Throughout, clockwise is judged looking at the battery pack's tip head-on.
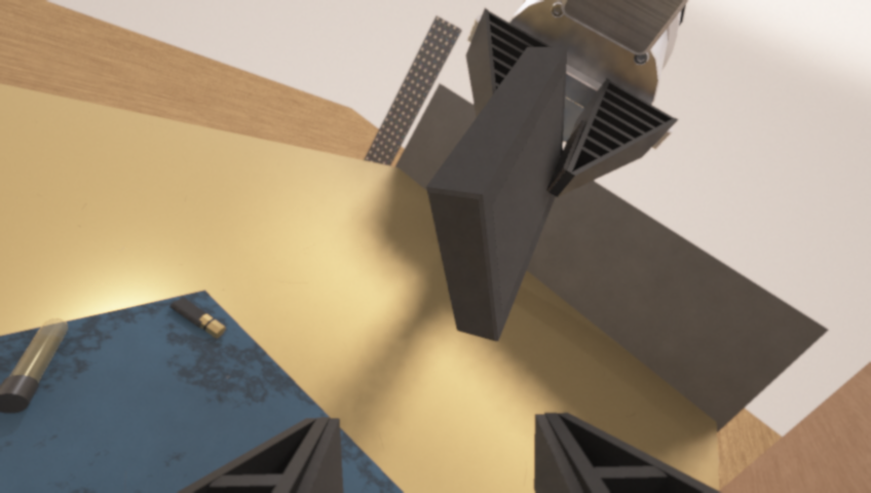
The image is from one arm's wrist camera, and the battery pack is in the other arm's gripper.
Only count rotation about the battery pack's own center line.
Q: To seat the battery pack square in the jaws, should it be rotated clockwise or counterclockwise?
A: Clockwise

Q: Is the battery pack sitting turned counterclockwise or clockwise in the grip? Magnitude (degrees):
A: Counterclockwise, 29°
